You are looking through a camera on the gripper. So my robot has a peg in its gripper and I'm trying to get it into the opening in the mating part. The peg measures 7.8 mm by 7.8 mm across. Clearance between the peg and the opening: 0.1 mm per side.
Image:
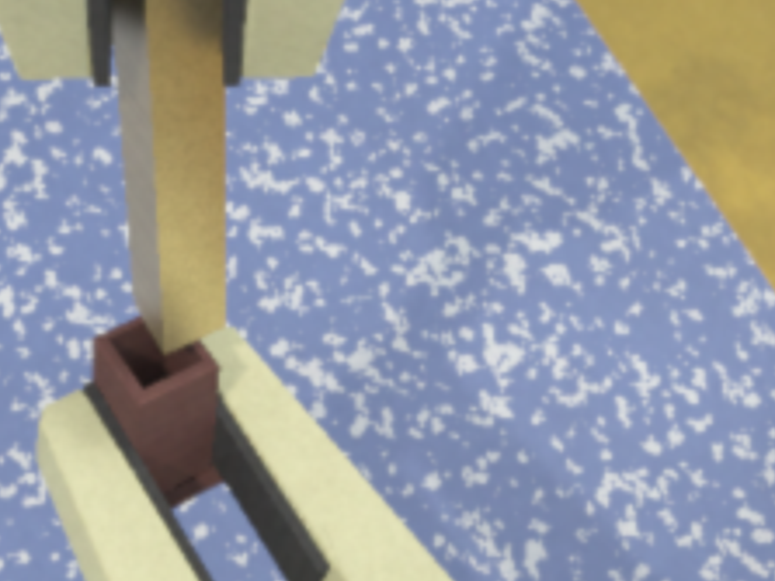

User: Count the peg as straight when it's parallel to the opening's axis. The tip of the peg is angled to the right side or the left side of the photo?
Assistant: It is angled to the right side.
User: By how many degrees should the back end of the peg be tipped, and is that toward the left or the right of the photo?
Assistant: 4°, toward the right.
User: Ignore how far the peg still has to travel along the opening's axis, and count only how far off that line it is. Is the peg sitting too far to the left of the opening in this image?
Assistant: No
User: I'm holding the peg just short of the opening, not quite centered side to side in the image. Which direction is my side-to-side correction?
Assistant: Leftward.
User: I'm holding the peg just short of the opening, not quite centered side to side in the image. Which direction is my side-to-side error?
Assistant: Rightward.
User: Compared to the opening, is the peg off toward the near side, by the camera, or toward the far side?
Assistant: Toward the far side, 2 mm.
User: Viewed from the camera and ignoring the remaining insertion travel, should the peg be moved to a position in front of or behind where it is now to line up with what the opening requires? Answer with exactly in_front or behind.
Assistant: in_front
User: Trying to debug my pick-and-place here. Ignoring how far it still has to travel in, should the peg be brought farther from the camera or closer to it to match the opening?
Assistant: Closer
